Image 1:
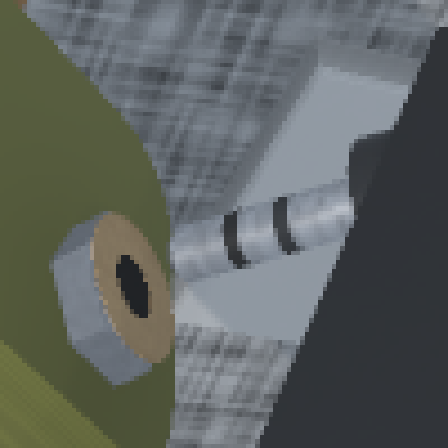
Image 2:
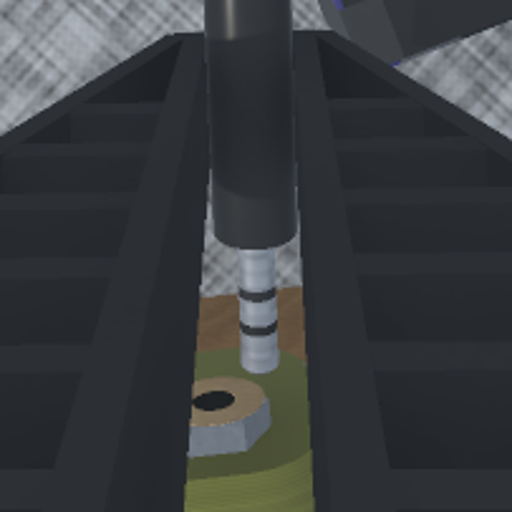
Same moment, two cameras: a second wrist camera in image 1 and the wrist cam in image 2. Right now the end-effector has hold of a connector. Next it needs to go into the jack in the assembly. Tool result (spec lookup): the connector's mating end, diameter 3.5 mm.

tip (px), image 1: [176, 256]
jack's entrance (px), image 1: [133, 286]
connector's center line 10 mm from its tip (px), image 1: [317, 216]
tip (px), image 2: [260, 367]
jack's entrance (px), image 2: [213, 401]
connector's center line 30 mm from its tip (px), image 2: [249, 64]
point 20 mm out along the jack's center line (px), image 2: [188, 184]
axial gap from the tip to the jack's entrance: 0 mm
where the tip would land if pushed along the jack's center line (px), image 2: [260, 370]
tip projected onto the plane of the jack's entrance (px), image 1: [172, 258]
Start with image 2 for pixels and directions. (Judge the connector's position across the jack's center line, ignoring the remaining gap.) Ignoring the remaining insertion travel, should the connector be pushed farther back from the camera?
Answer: No.
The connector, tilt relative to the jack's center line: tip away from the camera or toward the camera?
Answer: away
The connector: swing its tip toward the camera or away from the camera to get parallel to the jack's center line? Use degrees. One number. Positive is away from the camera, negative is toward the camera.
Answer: -8
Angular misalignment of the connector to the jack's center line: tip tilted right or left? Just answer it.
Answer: left
